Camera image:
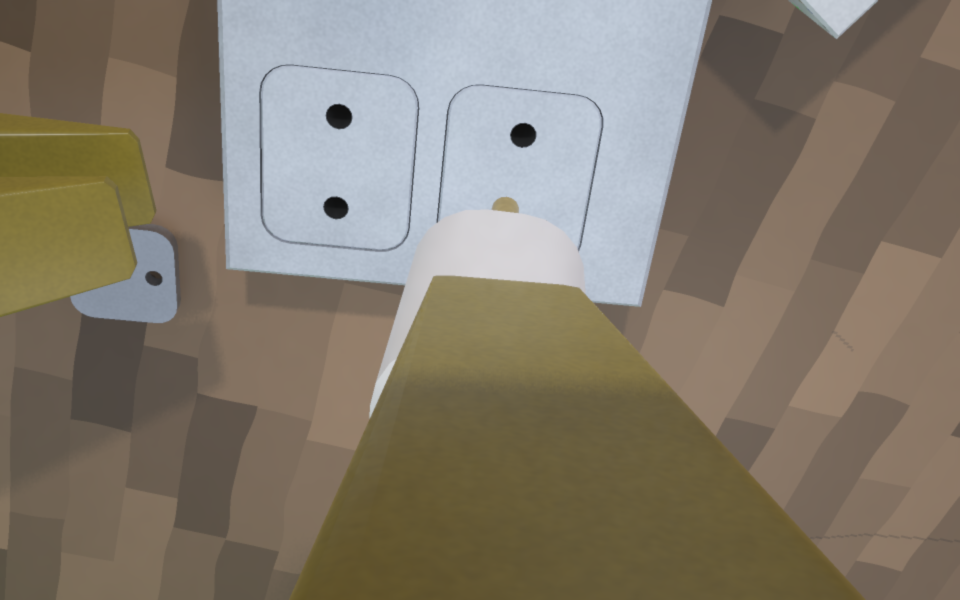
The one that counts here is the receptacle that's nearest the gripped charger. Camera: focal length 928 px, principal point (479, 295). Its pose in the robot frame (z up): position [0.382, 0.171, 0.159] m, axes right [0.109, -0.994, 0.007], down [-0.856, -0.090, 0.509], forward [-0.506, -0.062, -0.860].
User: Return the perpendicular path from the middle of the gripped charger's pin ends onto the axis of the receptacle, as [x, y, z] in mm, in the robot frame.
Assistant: [0.6, -4.3, 0.0]
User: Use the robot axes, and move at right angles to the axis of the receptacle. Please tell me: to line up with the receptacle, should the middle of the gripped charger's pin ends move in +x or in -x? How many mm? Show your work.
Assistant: Move right ≈ 4.3 mm, along [0.20, -0.98, 0.00]
Move away from the camera ≈ 0.3 mm, along [-0.98, -0.20, 0.00]
x: 4.3 × 0.2 + 0.3 × -0.98 = 0.6 mm
Final answer: +x, 0.6 mm
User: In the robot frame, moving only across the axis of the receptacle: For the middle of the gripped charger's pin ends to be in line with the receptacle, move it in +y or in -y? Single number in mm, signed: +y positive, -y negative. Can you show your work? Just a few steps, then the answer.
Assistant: Move right ≈ 4.3 mm, along [0.20, -0.98, 0.00]
Move away from the camera ≈ 0.3 mm, along [-0.98, -0.20, 0.00]
y: 4.3 × -0.98 + 0.3 × -0.2 = -4.3 mm
Final answer: -4.3
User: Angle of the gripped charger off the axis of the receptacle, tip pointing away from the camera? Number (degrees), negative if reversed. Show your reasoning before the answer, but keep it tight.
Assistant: If it were straight, the gripped charger would be seen about 29° from end-on
It's seen about 26° from end-on
Its back end leans 29 - 26 = 3° toward the camera, so its tip points away from the camera
Final answer: 3
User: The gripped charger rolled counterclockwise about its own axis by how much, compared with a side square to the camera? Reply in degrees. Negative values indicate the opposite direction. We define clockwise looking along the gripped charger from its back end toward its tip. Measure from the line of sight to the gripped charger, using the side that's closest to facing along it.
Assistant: 0
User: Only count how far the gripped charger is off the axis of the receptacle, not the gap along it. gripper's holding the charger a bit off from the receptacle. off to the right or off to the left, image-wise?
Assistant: to the left
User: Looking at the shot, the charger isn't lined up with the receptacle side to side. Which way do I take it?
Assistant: Right
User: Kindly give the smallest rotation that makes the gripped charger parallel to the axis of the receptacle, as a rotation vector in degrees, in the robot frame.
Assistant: [5, -2, 0]
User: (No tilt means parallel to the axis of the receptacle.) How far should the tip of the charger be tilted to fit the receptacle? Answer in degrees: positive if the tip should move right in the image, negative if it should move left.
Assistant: -4°
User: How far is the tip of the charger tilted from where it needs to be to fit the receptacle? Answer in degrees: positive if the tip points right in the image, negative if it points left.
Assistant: +4°
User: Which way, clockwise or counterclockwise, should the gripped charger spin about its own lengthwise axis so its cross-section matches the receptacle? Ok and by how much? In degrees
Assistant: Clockwise, 1°
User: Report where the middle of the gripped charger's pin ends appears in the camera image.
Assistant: (499, 261)
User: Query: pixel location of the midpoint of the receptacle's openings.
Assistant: (516, 181)
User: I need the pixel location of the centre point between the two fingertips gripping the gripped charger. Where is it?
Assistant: (489, 409)
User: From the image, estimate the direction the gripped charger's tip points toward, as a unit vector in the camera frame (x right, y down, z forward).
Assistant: [0.07, -0.47, 0.88]
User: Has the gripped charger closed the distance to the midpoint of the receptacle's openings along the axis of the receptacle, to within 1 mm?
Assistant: No
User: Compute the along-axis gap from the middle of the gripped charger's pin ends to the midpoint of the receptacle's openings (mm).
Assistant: 32.5 mm
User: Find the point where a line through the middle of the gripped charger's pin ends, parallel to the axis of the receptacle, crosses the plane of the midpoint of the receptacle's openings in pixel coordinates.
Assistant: (494, 181)
